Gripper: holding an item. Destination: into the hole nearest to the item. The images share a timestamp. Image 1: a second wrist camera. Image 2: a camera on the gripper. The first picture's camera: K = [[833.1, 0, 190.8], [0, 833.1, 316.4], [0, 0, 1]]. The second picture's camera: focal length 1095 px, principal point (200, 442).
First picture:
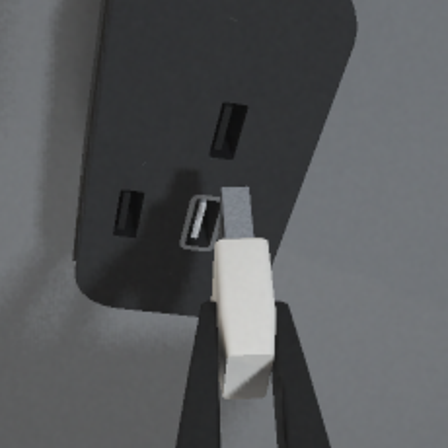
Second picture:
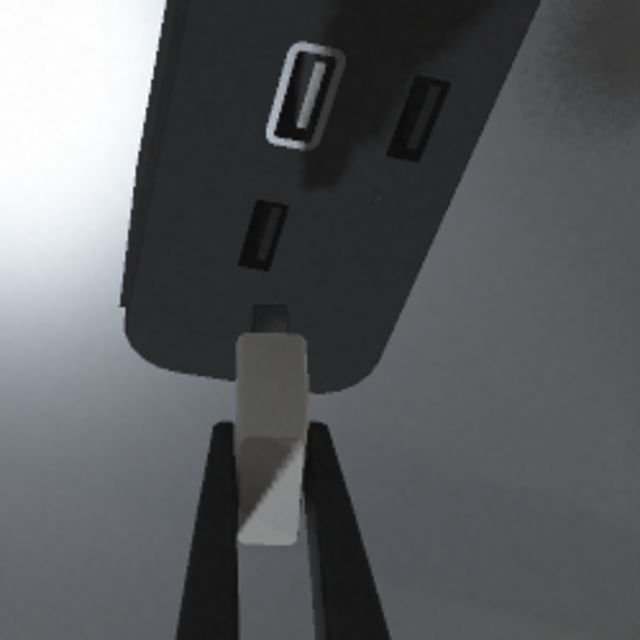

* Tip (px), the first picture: (233, 208)
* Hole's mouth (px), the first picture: (228, 131)
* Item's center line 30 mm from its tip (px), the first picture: (246, 370)
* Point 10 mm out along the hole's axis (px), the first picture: (231, 165)
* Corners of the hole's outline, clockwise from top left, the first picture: (222, 101), (248, 105), (233, 160), (208, 156)
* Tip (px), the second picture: (267, 343)
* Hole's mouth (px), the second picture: (262, 236)
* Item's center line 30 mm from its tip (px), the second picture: (269, 486)
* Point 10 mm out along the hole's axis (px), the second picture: (263, 281)
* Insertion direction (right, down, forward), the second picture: [0.03, -0.75, 0.66]
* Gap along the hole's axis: 22.1 mm
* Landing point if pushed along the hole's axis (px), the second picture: (266, 238)
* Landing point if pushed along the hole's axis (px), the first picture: (225, 130)
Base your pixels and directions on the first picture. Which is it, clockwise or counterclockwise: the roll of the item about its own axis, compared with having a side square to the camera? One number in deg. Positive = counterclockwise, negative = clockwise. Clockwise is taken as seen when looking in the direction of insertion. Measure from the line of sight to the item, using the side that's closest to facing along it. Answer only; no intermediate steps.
-6
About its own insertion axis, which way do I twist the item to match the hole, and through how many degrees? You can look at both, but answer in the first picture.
Clockwise, through 11 degrees.
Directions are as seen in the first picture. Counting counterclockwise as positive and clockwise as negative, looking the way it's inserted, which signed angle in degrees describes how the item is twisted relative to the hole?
11°
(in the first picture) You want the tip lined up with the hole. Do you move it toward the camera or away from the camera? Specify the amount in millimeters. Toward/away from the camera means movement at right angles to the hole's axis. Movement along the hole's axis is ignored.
Away, 0.5 mm
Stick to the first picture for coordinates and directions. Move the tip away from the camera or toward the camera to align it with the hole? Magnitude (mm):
Away, 0.5 mm
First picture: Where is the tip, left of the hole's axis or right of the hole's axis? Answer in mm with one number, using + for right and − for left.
-0.5
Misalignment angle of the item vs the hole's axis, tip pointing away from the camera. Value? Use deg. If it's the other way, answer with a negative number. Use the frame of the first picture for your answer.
-12
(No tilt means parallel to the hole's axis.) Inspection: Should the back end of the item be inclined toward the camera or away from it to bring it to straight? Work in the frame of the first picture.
The back end should be inclined 12° toward the camera.
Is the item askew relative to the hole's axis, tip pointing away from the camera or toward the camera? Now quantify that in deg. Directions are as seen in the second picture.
Away, 12°
